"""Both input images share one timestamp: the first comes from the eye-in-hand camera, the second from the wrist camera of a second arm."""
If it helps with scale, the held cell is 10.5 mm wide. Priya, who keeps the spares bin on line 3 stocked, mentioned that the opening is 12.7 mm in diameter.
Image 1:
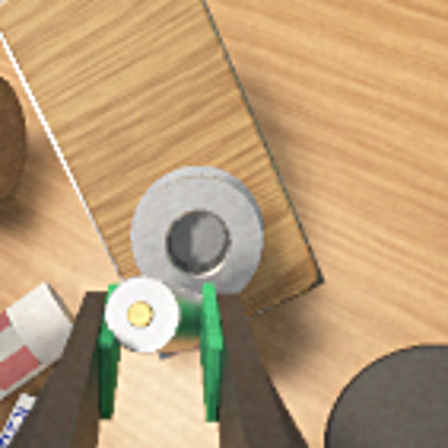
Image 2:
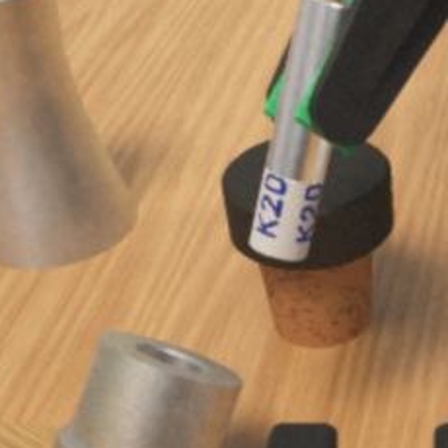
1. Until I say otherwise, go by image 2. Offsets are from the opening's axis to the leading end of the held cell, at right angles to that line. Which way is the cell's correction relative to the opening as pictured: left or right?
Left

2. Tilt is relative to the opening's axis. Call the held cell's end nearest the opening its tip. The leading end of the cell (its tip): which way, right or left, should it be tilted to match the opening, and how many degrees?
Left, 7°

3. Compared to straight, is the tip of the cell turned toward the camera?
No

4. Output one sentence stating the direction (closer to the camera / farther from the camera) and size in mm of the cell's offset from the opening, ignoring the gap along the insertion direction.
The cell is 3.7 mm farther from the camera.
